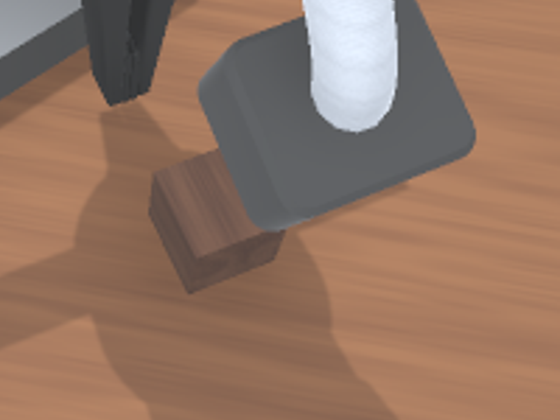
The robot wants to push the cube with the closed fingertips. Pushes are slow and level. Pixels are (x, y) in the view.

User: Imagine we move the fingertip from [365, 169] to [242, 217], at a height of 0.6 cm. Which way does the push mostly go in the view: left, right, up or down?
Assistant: left

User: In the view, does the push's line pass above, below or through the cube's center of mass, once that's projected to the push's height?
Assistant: Through it

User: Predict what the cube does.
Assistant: It slides along with almost no turn.
